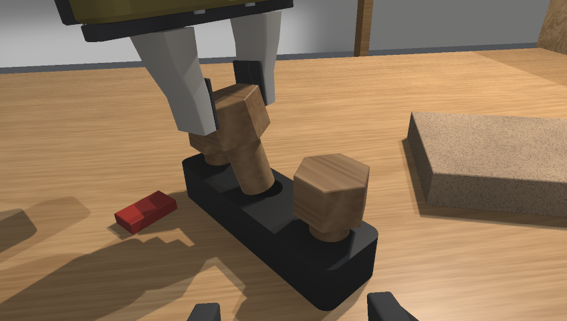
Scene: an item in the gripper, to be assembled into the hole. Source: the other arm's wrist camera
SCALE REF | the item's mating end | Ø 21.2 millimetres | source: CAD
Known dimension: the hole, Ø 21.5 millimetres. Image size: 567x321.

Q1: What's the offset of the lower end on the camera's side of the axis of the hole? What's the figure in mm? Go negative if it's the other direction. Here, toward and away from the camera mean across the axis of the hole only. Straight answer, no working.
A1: 2
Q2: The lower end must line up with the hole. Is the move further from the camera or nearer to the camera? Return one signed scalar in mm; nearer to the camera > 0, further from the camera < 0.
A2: -2
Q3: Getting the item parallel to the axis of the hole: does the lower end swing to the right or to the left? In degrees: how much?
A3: 14.8° left
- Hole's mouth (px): (265, 187)
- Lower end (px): (258, 184)
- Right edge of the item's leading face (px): (274, 179)
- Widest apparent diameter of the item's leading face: 34 px
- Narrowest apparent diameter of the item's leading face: 18 px
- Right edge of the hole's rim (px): (282, 186)
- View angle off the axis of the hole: 56.6°
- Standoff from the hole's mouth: 4 mm
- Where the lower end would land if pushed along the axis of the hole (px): (258, 189)
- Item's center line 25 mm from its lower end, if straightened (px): (255, 148)
